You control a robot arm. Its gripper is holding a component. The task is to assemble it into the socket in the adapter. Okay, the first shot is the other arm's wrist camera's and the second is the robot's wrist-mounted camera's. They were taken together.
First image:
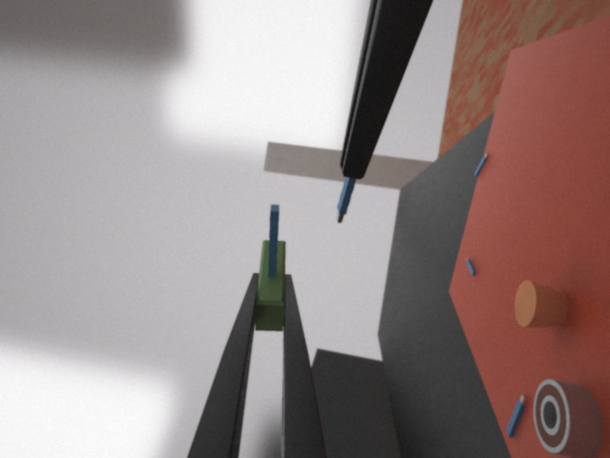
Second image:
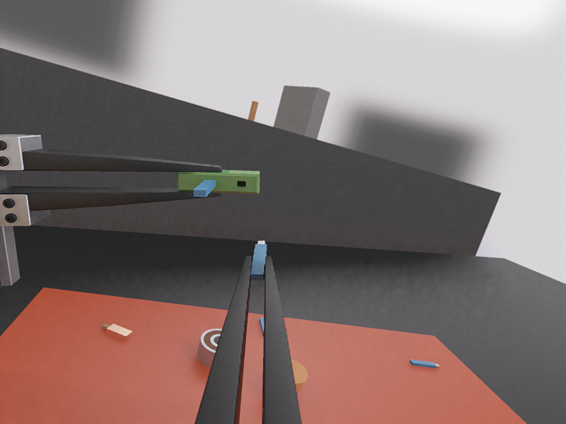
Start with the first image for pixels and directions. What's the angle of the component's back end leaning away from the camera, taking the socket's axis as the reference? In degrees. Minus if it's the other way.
-1

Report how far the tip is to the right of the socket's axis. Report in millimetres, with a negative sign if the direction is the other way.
31.1

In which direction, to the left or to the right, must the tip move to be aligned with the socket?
left

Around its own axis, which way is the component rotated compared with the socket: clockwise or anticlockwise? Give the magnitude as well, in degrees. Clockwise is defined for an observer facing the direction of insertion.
Hard to tell from this view: somewhere between 22 deg clockwise and 10 deg anticlockwise. I'd look again from closer, or from another side.

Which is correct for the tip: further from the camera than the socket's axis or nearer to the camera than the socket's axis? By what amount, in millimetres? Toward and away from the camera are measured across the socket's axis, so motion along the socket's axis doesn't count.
further, 15.8 mm

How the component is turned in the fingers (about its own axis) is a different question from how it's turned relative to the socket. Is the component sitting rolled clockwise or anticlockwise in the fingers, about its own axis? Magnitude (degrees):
Unclear from this view: probably between 16 deg clockwise and 16 deg anticlockwise. A closer look or another angle would help.
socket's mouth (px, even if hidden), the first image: [273, 250]
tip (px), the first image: [338, 221]
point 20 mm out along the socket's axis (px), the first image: [275, 214]
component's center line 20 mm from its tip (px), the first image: [348, 186]
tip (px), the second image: [261, 242]
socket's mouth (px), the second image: [241, 184]
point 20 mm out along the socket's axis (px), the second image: [238, 190]
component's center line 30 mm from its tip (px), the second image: [258, 267]
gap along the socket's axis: 10.9 mm
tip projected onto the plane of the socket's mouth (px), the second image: [261, 236]
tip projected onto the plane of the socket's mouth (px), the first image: [336, 239]

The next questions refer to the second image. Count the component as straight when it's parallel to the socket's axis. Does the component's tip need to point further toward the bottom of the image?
Yes

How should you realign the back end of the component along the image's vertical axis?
Tilt it up
